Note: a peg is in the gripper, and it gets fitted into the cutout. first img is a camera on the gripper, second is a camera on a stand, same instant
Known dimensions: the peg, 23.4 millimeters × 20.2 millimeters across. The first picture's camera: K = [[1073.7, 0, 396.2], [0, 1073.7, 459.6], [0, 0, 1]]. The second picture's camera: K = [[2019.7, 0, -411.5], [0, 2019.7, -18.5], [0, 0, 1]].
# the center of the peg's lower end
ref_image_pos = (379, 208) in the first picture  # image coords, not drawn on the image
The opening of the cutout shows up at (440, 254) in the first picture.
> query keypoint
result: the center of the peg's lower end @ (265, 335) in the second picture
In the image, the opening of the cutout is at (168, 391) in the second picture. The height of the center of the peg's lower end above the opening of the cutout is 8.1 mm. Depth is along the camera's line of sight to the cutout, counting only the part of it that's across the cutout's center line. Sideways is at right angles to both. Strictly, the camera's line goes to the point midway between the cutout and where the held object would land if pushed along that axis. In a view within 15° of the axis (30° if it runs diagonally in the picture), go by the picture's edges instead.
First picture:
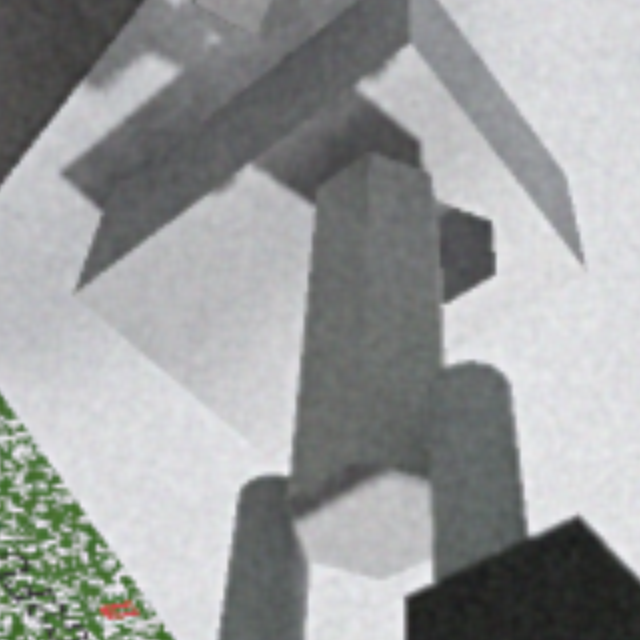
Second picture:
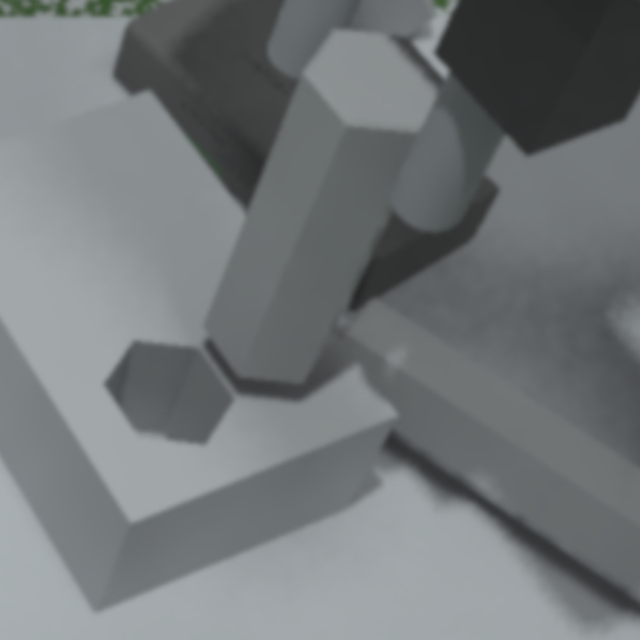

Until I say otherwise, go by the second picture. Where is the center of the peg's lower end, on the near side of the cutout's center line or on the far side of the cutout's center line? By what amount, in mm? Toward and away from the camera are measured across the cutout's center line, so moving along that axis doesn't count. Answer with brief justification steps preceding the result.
The second picture: leading end at (265, 335), cutout at (168, 391)
The first picture: leading end at (379, 208), cutout at (440, 254)
Let g be the gap along the axis, d the offset away from the second picture's camera, and s the offset to the right in the second picture
s ≈ 12.0 mm
In the second picture it looks 16.6 mm out along the axis: 0.56 g + 0.83 d - 0.02 s = 16.6
In the first picture it looks -8.7 mm out along the axis: 0.56 g - 0.26 d - 0.79 s = -8.7
Solving: g = 8.2 mm, d = 14.7 mm
=> far side, 14.7 mm

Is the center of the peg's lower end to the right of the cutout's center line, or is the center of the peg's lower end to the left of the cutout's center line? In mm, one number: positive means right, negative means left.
12.0

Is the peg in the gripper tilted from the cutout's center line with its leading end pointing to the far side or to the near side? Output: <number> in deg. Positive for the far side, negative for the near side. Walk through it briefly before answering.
If it were straight, the peg would be seen about 36° from end-on
It's seen about 36° from end-on
Its tail end leans 36 - 36 = 0°
=> 0

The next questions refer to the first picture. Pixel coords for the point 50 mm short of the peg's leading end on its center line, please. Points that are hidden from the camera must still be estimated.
(375, 393)

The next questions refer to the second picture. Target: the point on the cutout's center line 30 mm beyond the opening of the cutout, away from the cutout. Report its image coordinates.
(203, 303)

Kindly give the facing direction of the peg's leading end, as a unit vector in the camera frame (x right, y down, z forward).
[0.01, 0.67, 0.74]

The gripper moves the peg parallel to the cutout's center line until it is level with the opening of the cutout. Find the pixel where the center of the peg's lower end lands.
(254, 359)

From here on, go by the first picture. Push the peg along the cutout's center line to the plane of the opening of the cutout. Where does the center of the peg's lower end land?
(379, 184)

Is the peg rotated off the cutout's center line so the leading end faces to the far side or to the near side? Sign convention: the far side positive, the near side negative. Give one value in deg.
0

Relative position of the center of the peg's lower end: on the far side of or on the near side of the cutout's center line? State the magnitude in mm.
near side, 15.5 mm
